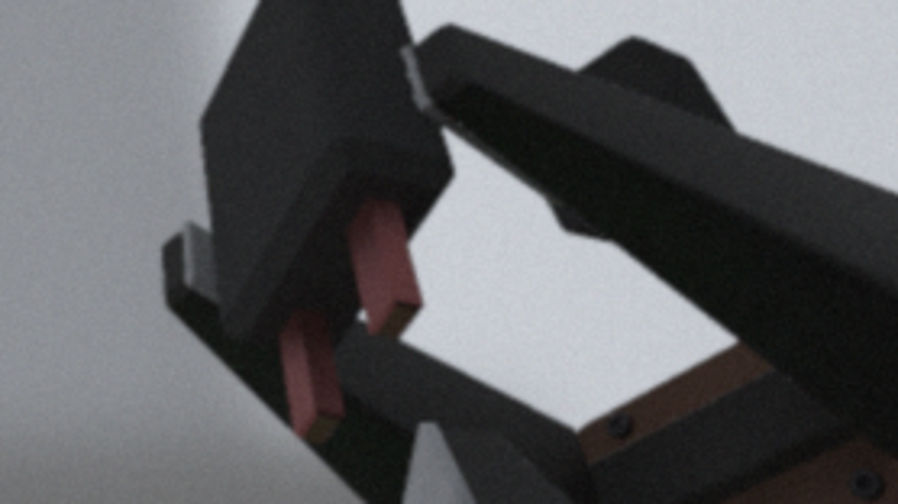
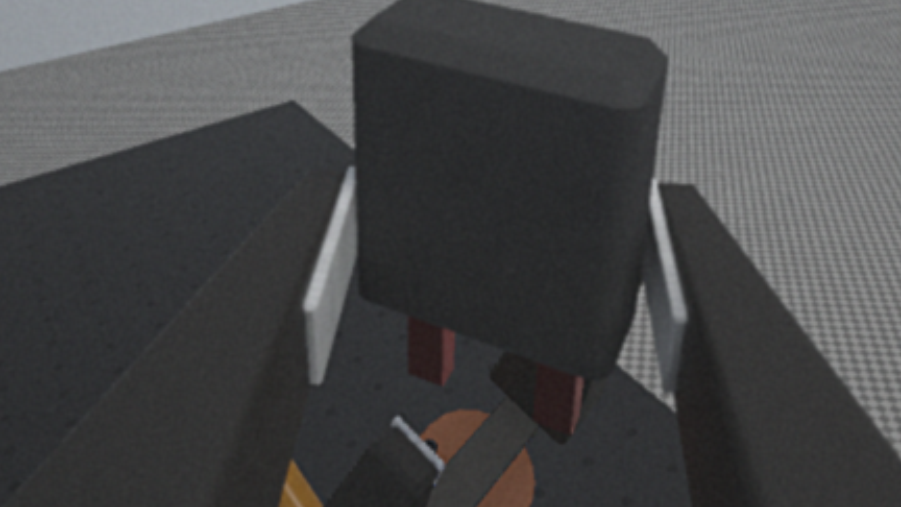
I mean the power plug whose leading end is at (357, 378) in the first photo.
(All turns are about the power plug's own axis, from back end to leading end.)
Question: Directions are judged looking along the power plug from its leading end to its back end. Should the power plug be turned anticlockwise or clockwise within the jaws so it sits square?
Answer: Clockwise
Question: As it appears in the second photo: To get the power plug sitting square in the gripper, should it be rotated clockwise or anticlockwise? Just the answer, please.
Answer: Anticlockwise
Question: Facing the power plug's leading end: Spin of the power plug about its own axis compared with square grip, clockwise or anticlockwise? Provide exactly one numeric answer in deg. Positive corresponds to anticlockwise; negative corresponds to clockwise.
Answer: 22
